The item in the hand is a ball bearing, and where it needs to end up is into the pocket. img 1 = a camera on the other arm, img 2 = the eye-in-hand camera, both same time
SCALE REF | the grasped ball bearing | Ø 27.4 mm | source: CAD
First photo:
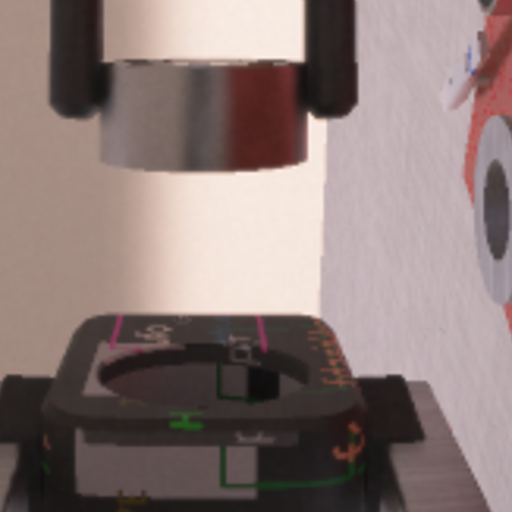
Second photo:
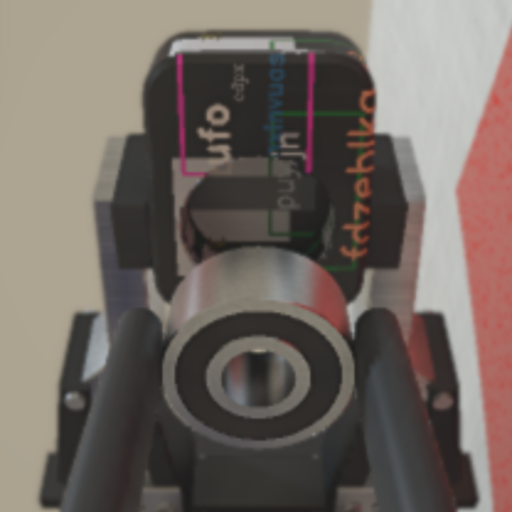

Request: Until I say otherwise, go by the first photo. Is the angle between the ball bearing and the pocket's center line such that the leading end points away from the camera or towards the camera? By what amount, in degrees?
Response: 0 deg
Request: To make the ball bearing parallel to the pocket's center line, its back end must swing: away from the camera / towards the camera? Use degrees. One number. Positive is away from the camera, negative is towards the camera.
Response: 0
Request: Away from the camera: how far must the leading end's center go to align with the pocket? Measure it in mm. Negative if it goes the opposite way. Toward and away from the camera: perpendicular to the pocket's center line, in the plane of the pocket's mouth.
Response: 0
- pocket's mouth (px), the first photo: (203, 372)
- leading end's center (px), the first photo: (203, 159)
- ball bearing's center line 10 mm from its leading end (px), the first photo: (203, 85)
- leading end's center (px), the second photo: (258, 324)
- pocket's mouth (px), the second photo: (258, 228)
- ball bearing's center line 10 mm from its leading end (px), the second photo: (258, 365)
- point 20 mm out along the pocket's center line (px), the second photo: (258, 288)
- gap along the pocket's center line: 30 mm
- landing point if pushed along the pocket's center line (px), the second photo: (258, 228)
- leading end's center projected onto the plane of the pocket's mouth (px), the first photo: (203, 372)
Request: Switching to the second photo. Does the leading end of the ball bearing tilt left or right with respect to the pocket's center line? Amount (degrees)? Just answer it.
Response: 0 deg
